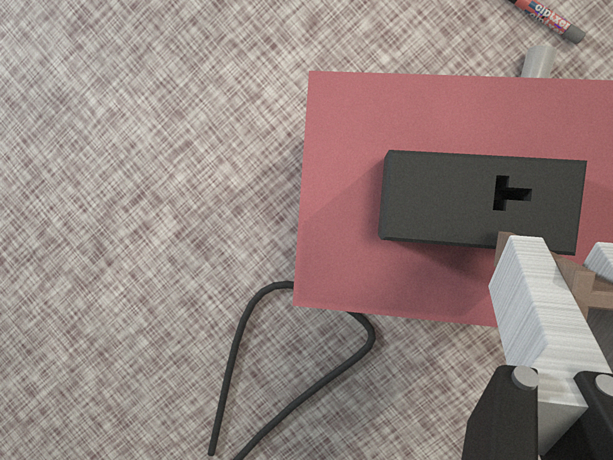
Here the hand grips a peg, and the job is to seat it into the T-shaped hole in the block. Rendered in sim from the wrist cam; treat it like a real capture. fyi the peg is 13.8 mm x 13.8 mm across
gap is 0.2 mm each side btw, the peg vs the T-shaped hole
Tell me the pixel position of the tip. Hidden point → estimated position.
(513, 249)
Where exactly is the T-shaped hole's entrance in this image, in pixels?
(512, 193)
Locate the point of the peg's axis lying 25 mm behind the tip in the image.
(542, 266)
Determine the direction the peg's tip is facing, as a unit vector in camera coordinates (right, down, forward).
[0.15, -0.17, 0.97]
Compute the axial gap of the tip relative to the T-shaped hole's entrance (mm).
6.8
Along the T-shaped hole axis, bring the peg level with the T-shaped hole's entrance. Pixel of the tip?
(507, 247)
